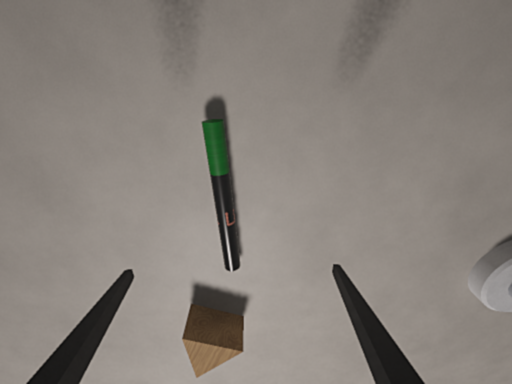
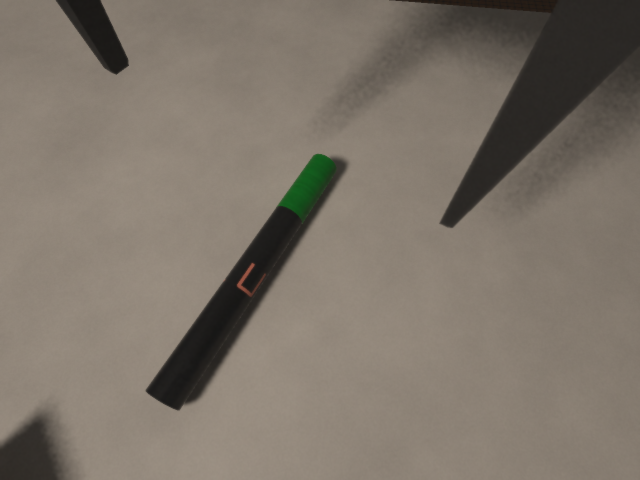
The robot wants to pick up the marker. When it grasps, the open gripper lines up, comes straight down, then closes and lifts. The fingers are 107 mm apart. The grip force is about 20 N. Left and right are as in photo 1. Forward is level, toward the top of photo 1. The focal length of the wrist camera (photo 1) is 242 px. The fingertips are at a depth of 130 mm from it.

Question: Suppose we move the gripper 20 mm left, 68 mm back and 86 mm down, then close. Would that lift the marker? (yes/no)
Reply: yes

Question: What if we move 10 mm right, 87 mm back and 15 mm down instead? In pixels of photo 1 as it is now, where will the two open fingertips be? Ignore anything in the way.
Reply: (181, 344) and (323, 339)

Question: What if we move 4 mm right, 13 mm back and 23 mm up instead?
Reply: (127, 329) and (352, 322)

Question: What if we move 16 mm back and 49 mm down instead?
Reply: (166, 240) and (309, 236)

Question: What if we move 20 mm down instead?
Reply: (148, 247) and (322, 243)

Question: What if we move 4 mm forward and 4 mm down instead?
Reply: (135, 260) and (331, 256)

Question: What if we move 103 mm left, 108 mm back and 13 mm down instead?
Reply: (36, 367) and (176, 363)

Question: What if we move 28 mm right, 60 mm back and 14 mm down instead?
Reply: (201, 322) and (353, 317)

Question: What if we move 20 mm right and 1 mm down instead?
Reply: (171, 271) and (368, 266)
